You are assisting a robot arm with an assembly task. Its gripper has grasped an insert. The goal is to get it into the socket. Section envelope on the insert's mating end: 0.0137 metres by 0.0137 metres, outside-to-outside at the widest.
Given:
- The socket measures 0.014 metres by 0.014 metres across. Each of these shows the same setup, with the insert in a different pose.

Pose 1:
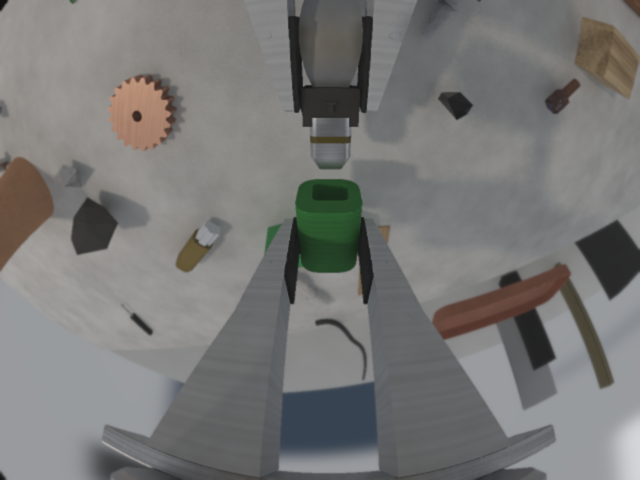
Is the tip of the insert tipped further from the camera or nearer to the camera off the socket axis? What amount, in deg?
0.0 deg
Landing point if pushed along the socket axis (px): (330, 191)
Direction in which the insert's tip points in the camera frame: [0.00, 0.76, 0.65]

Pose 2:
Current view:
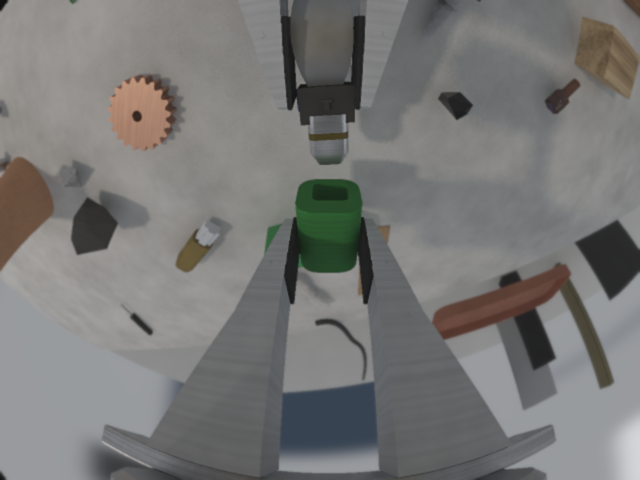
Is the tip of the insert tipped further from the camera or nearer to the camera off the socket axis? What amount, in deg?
2.2 deg further
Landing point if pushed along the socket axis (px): (329, 187)
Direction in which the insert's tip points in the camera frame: [0.05, 0.73, 0.68]

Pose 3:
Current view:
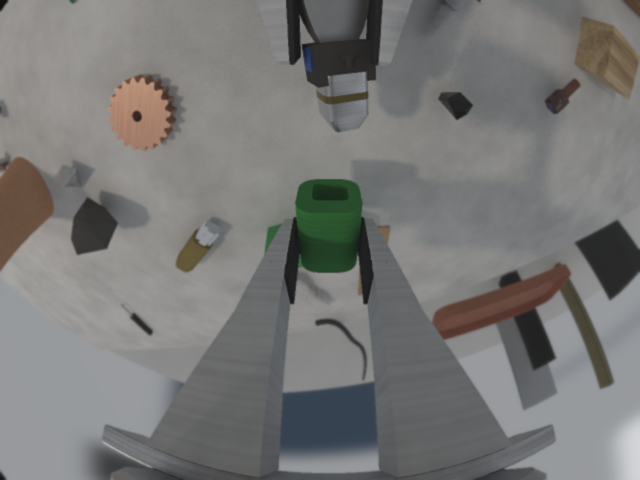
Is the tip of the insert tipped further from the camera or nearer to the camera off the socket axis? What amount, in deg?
8.2 deg further
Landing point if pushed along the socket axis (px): (342, 194)
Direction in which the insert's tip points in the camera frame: [0.10, 0.66, 0.75]

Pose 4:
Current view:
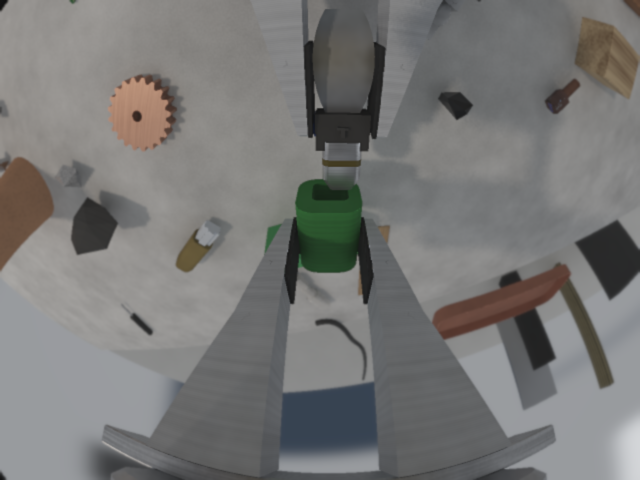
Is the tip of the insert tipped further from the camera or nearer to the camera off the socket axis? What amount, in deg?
0.0 deg
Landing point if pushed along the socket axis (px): (340, 190)
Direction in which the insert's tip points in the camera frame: [0.00, 0.76, 0.65]

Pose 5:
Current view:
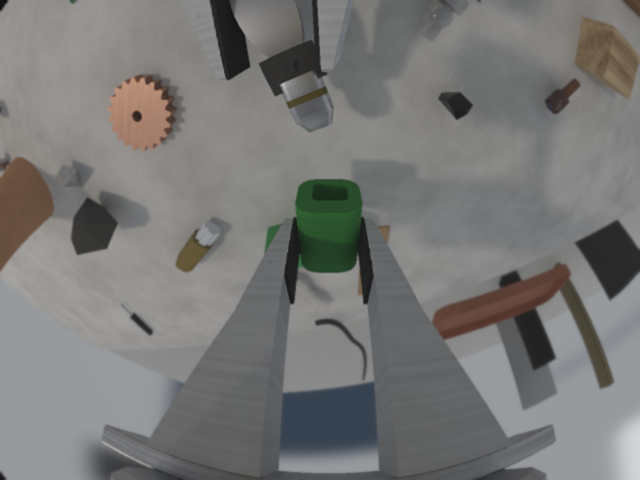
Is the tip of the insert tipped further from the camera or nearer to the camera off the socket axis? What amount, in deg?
2.0 deg nearer
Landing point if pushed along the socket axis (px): (321, 189)
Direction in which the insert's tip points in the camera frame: [0.37, 0.72, 0.59]
